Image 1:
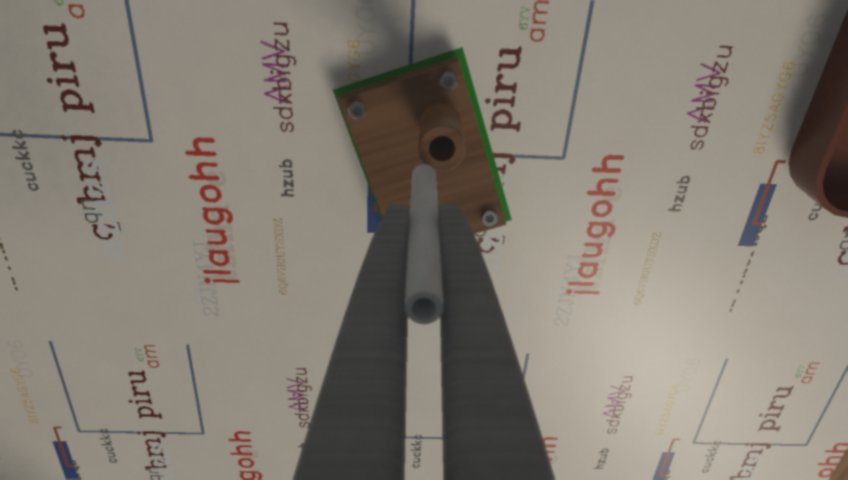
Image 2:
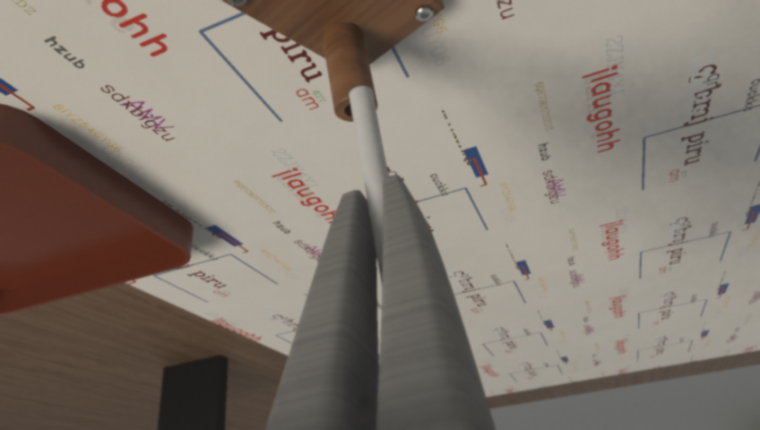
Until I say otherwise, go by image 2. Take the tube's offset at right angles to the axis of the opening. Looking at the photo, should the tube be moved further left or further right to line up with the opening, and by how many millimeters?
Further left, 2.5 mm
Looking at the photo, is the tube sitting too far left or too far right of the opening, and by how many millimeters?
Too far right, 2.5 mm
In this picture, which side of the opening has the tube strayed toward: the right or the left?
It has strayed toward the right.
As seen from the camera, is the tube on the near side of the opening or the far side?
near
